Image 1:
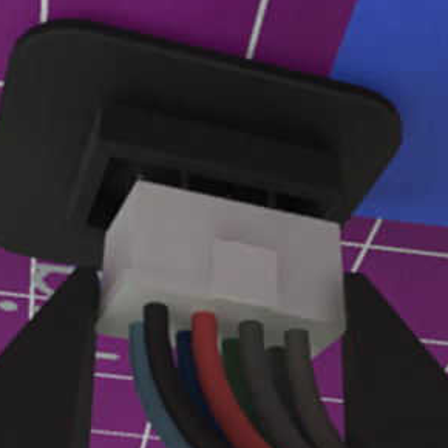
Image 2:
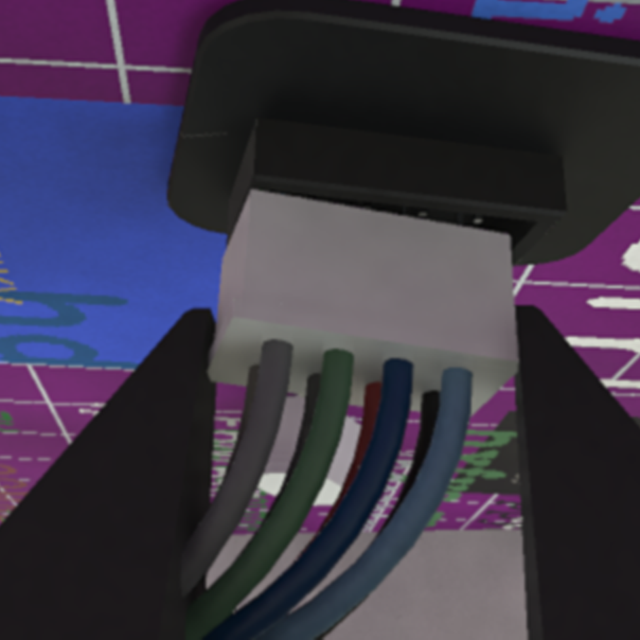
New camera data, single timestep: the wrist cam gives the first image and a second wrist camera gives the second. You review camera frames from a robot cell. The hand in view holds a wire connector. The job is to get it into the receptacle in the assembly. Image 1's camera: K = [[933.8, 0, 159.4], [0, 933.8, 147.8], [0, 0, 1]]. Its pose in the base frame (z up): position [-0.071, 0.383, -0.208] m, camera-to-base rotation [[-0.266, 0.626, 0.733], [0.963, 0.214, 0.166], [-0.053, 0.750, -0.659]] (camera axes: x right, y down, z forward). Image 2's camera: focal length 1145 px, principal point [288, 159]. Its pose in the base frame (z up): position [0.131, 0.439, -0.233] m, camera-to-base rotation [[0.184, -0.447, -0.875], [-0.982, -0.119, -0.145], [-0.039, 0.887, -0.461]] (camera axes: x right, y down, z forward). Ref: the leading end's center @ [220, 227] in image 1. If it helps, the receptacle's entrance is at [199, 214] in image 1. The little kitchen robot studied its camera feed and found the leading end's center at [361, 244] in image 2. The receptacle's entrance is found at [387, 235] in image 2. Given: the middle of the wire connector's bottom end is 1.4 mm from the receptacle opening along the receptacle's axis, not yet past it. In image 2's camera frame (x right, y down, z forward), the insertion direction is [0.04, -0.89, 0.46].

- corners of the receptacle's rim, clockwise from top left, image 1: [110, 155], [321, 201], [278, 265], [84, 225]
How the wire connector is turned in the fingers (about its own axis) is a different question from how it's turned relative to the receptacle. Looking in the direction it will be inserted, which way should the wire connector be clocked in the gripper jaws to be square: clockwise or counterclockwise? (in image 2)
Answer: Counterclockwise
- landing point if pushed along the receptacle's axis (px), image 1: [220, 218]
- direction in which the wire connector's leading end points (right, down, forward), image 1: [0.05, -0.82, 0.56]
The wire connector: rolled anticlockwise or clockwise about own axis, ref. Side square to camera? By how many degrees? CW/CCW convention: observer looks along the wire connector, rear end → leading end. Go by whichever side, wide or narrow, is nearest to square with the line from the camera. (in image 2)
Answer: 16 deg clockwise
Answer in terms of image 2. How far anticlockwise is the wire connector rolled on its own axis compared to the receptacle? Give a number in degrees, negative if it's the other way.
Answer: -3
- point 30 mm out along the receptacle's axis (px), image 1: [193, 431]
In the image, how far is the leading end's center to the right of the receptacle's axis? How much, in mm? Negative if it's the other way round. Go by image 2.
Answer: -2.7
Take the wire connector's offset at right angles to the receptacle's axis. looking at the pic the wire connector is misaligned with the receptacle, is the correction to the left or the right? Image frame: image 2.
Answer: to the right
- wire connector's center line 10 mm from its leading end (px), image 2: [360, 331]
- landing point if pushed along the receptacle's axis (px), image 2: [362, 232]
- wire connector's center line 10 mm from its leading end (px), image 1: [218, 297]
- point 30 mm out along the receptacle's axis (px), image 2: [387, 528]
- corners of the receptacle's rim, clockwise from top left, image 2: [271, 190], [539, 221], [488, 275], [247, 248]
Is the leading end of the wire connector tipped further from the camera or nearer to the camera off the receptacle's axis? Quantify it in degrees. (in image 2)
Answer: 7 deg further
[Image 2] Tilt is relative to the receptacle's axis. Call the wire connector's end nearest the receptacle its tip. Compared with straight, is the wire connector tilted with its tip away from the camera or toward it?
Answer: It's tilted with its tip away from the camera.
